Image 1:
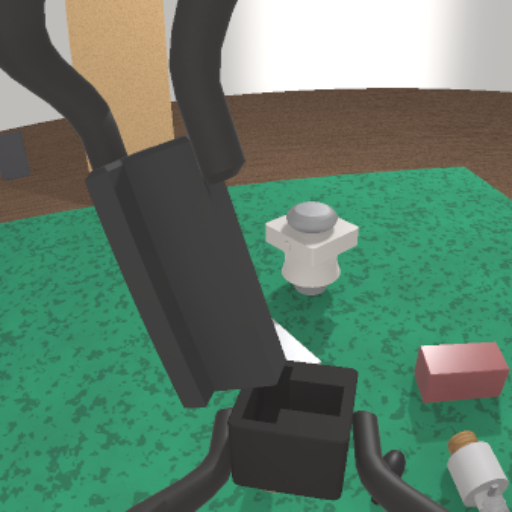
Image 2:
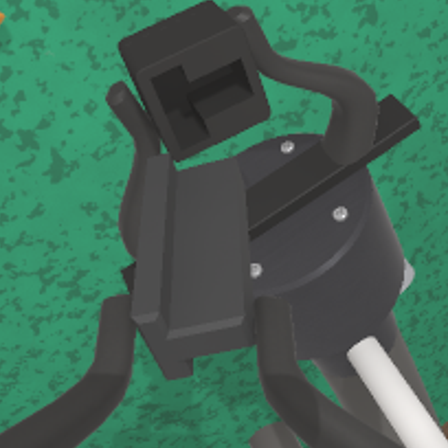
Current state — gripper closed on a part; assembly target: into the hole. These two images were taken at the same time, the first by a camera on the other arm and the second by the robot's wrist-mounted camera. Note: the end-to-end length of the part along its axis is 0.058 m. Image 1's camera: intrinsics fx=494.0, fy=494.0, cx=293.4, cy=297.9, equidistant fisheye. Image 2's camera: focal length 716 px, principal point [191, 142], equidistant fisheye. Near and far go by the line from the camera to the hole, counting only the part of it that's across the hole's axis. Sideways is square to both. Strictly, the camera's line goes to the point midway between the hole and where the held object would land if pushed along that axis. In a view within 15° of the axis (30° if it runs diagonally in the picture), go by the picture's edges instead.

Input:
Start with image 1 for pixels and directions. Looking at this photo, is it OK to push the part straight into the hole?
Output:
No. Tilt the part's back end 17.7 degrees right and 6.0 degrees to the near side, pivoting on its tip. Shift the part 14.4 mm right and 10.6 mm to the far side. Then guide it straight in.
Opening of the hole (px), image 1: [297, 395]
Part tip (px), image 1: [241, 380]
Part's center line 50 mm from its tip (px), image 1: [164, 182]
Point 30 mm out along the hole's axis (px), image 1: [300, 300]
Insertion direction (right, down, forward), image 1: [-0.03, 0.87, 0.49]
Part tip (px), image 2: [200, 177]
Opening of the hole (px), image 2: [207, 96]
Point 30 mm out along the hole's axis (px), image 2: [247, 148]
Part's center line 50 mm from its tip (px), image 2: [199, 317]
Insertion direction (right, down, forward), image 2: [-0.30, -0.47, 0.83]
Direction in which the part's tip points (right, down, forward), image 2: [0.01, -0.56, 0.83]
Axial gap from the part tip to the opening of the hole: 13.7 mm
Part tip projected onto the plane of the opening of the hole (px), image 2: [185, 152]
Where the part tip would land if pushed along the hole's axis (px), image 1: [243, 421]
